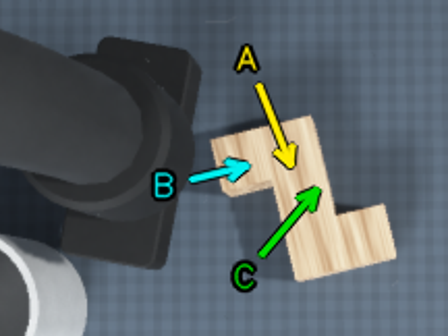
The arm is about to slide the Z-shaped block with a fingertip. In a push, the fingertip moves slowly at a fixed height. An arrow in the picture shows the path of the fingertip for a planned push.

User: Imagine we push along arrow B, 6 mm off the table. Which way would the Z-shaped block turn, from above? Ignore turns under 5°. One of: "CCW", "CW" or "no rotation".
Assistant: CW
